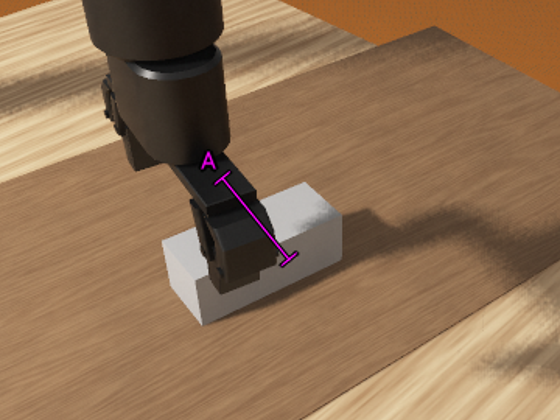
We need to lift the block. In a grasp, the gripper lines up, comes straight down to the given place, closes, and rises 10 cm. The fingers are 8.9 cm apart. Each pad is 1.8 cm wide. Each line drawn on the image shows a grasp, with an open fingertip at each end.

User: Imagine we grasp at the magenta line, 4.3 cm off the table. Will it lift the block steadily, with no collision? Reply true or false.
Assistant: false
